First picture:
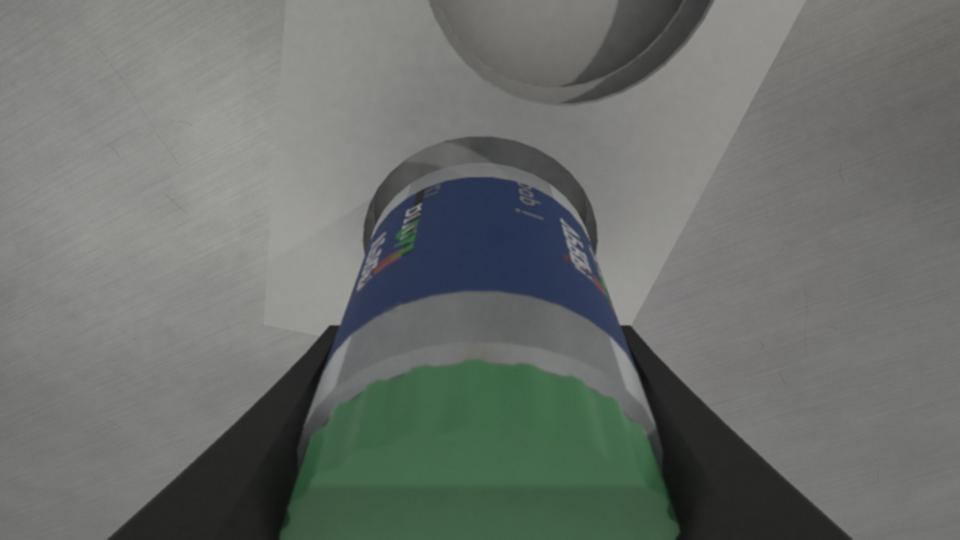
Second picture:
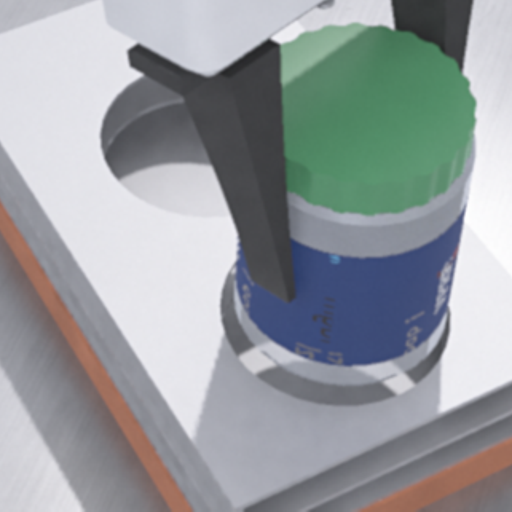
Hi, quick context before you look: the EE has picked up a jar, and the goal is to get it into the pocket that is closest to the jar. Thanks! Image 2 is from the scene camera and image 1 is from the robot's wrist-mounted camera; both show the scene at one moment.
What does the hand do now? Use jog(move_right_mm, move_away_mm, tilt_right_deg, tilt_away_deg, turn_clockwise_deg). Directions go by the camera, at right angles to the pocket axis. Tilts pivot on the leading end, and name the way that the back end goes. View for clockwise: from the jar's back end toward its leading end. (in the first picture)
jog(0.1, -1.4, 0, 0, 0)
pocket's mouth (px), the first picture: [480, 250]
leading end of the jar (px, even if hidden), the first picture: [479, 263]
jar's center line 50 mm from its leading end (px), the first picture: [479, 391]
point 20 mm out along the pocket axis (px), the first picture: [480, 289]
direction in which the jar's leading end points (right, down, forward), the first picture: [0.00, -0.54, 0.84]
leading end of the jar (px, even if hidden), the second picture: [339, 302]
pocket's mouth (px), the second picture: [335, 309]
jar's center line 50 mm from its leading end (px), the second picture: [353, 189]
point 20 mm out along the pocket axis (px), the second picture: [340, 267]
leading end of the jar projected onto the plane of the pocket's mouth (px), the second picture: [338, 312]
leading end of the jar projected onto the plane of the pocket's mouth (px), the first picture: [479, 254]
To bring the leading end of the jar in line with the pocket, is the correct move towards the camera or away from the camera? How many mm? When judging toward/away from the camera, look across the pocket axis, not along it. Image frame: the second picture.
away, 1 mm
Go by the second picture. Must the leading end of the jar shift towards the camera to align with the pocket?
no
